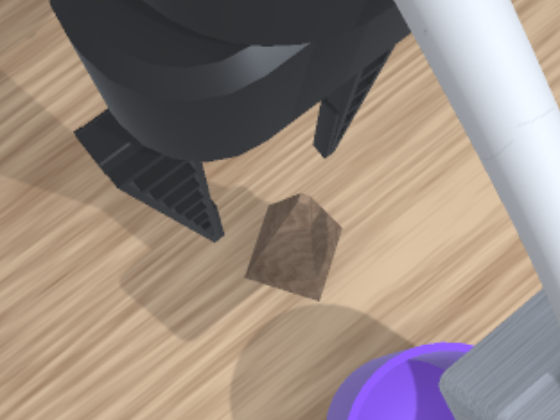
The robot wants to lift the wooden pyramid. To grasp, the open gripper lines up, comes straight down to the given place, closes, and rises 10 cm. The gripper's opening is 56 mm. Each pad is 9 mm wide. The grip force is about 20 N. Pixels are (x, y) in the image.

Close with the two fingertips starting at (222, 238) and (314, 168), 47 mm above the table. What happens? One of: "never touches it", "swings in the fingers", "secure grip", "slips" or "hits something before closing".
slips
